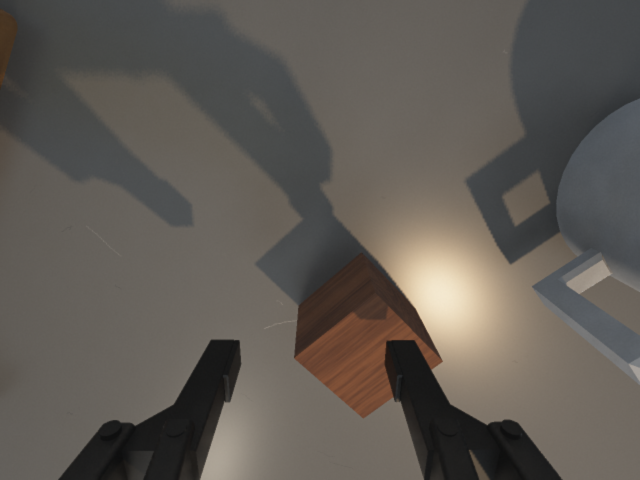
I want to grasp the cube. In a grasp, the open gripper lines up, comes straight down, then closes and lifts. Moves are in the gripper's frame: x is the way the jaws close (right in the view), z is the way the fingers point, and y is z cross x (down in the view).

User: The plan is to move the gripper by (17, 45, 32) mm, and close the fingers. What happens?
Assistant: It slips out as the fingers close.

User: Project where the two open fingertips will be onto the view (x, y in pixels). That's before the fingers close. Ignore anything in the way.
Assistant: (296, 390) and (402, 390)

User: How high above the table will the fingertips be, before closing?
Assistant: 24 mm

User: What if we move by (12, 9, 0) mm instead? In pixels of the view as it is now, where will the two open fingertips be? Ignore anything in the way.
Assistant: (277, 373) and (417, 373)

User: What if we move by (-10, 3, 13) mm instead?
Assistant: (222, 337) and (353, 337)

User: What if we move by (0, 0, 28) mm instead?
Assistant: (253, 310) and (372, 310)
